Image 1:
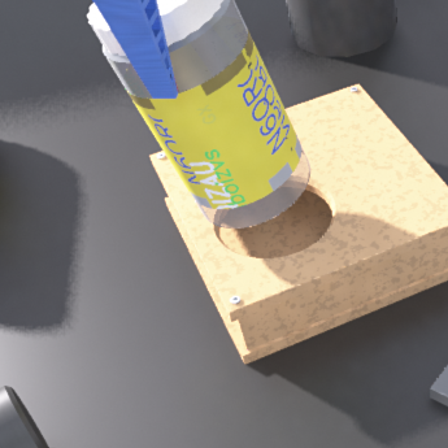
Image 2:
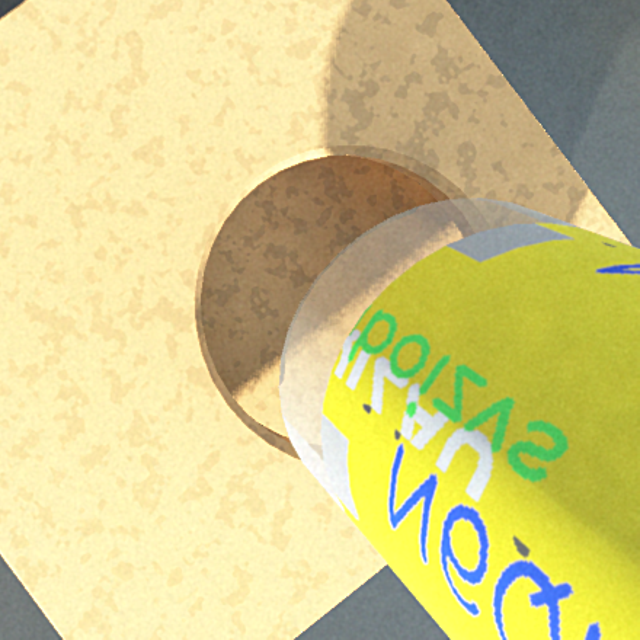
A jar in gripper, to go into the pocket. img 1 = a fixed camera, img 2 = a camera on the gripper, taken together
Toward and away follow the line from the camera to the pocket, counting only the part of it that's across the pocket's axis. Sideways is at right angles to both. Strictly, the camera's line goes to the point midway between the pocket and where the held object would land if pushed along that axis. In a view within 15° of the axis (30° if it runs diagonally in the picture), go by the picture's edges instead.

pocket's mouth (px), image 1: (274, 214)
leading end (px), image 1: (257, 189)
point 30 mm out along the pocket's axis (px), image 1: (264, 169)
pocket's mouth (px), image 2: (354, 306)
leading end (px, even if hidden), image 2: (439, 358)
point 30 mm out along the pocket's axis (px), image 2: (462, 347)
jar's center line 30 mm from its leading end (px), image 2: (599, 471)
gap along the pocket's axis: 19.6 mm
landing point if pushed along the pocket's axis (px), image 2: (371, 330)
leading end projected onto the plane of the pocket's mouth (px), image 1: (264, 218)
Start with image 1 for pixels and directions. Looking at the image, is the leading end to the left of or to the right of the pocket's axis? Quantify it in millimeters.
left, 5.6 mm
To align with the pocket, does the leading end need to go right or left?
right
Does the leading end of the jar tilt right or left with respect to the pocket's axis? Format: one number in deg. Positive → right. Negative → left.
12
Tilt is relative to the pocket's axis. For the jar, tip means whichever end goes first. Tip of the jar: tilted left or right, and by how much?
Right by 12°
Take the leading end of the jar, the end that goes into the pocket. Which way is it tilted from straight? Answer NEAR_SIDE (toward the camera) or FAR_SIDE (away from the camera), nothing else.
NEAR_SIDE
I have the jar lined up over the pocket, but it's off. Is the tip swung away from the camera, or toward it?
Toward the camera.
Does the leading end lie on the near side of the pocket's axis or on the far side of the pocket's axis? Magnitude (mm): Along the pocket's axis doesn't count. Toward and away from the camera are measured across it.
near side, 1.0 mm
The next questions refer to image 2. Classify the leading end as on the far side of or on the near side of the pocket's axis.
far side
